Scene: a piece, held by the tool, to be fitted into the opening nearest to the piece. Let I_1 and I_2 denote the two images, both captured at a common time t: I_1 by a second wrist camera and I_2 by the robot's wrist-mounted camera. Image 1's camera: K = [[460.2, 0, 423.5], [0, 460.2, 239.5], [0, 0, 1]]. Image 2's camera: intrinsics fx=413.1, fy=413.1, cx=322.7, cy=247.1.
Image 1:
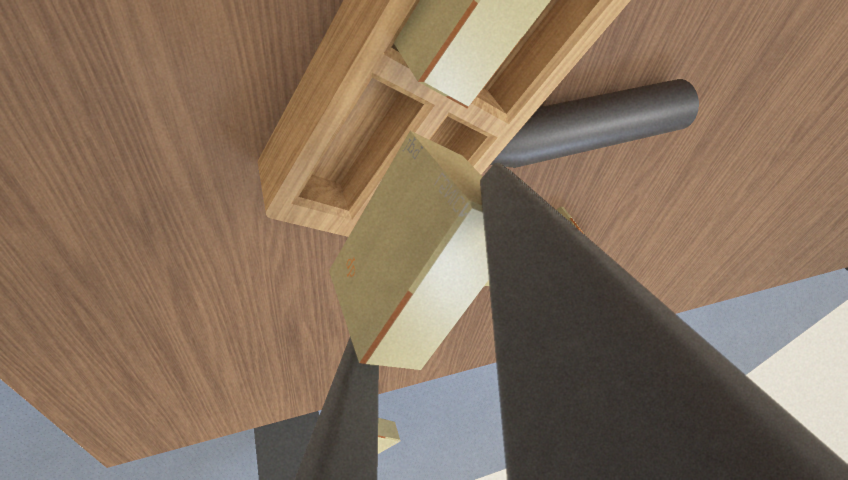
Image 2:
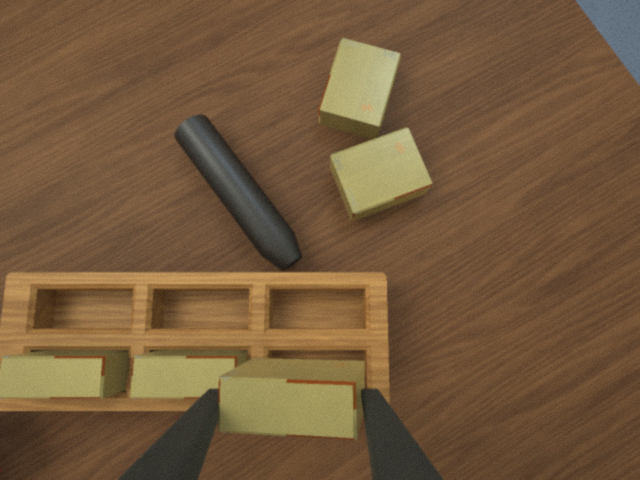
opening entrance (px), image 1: (360, 155)
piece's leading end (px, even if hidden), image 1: (393, 212)
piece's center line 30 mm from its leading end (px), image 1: (434, 284)
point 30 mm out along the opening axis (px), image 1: (386, 222)
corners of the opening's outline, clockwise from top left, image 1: (373, 81), (426, 107), (350, 214), (299, 200)
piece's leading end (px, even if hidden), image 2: (308, 381)
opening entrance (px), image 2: (317, 371)
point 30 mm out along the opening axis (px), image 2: (316, 382)
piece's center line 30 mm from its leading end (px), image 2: (288, 403)
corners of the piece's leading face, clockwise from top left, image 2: (256, 360), (362, 362), (362, 404), (256, 399)
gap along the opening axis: 2.9 cm
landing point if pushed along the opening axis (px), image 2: (310, 371)
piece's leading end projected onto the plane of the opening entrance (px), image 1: (366, 148)
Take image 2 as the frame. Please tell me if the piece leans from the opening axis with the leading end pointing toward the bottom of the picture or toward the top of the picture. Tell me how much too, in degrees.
up, 5°
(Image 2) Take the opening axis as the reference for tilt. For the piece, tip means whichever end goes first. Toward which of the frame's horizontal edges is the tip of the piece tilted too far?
Toward the top edge
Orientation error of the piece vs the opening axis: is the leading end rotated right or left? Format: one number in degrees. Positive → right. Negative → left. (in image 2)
+10
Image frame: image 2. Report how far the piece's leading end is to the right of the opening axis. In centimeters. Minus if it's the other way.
-0.3
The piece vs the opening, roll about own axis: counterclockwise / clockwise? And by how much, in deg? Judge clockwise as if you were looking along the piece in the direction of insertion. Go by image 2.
0°
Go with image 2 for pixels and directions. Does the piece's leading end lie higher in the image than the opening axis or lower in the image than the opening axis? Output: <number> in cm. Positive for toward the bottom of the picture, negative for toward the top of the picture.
0.0
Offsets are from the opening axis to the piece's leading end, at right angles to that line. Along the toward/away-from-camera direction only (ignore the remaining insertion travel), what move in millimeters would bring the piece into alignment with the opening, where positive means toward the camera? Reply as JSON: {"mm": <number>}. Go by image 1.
{"mm": -2}
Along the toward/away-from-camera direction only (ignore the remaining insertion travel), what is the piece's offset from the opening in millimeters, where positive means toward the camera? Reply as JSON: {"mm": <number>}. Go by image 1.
{"mm": 2}
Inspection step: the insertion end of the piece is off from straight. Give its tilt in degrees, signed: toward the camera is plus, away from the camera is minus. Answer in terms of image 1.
-10°
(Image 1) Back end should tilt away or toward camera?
away
